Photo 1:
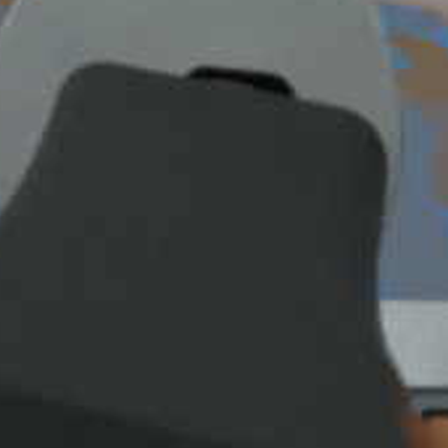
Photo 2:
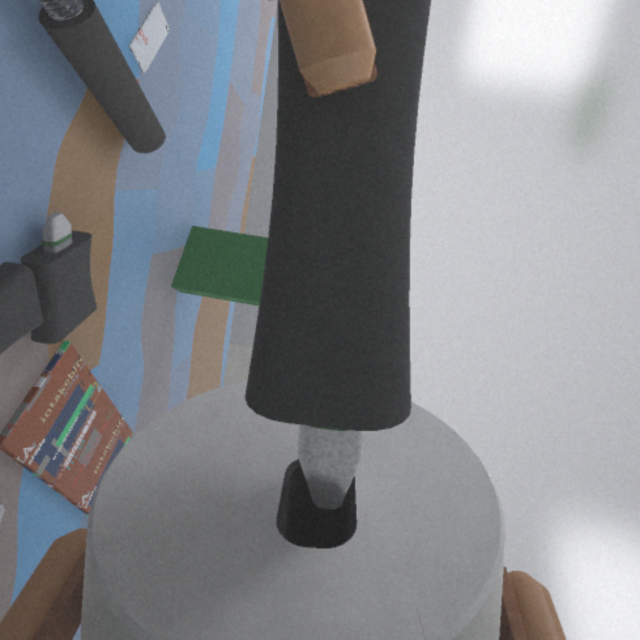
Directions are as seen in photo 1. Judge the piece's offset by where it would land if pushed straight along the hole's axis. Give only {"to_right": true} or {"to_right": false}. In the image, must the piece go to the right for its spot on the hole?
{"to_right": true}
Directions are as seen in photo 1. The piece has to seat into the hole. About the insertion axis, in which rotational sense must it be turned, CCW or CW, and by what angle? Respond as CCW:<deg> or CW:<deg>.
CCW:4.2
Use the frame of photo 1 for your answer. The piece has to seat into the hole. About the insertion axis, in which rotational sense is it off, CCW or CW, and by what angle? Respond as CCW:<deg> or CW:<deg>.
CW:4.2
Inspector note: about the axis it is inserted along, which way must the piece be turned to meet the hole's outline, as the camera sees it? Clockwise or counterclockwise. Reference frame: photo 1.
counterclockwise
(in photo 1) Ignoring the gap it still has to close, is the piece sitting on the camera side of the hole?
Yes
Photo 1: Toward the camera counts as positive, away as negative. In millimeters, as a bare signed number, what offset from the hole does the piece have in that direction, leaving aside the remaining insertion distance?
1.2
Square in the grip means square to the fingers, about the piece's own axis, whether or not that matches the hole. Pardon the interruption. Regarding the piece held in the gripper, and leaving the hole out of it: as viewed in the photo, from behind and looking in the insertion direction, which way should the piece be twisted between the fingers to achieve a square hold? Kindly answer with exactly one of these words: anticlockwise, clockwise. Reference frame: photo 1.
anticlockwise
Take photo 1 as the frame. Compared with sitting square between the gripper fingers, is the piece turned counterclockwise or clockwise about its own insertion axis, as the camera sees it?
Clockwise
